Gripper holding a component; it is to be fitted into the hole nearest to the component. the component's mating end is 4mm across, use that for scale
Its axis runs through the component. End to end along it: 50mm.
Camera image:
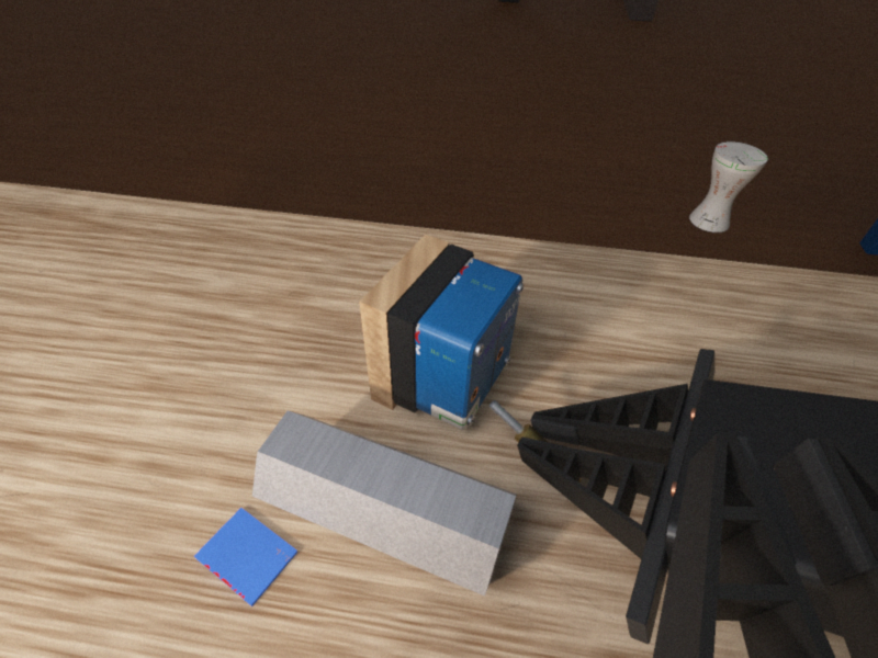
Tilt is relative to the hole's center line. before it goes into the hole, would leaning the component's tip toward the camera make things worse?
yes

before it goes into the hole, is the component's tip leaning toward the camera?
yes

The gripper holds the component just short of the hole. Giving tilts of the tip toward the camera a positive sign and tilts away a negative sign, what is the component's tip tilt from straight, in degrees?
+21°

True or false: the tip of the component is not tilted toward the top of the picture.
False
